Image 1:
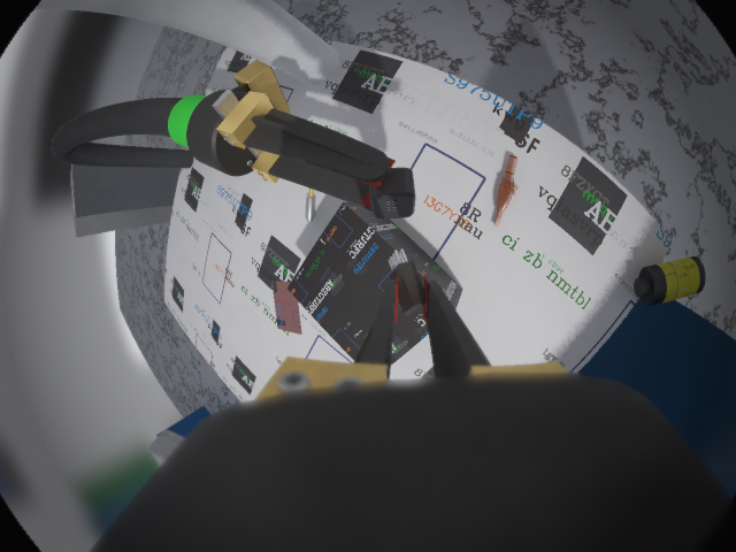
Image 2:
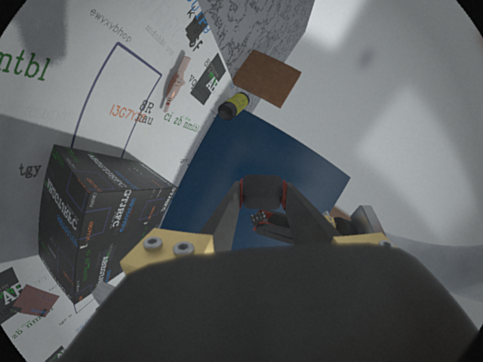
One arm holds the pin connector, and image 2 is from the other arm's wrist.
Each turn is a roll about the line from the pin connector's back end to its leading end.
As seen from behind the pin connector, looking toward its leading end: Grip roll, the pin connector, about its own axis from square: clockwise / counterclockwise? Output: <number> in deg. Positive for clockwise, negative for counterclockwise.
19.6

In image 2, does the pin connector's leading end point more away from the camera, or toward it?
toward

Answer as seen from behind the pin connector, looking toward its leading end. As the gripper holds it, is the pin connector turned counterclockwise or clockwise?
clockwise

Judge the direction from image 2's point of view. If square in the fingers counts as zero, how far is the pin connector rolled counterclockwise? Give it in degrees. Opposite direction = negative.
19.6

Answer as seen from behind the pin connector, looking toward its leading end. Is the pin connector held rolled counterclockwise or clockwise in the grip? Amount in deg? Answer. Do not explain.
clockwise, 19.6°
